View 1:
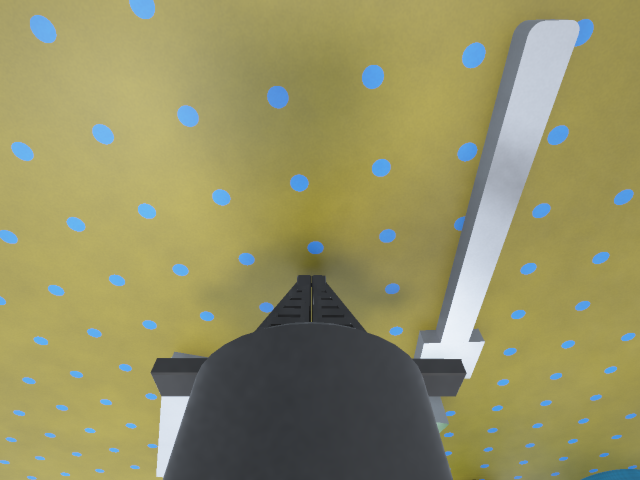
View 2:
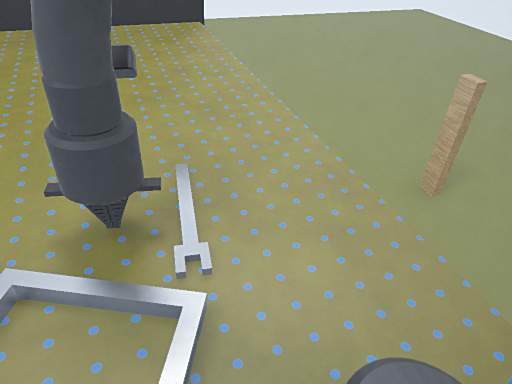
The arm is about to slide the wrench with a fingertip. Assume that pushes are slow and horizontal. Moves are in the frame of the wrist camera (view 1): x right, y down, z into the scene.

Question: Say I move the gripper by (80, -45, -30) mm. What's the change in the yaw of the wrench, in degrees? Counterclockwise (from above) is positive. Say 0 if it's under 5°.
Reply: -16

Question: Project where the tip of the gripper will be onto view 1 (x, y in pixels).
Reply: (539, 163)

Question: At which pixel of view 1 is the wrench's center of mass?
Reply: (471, 270)

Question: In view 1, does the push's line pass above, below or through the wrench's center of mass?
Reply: Above it
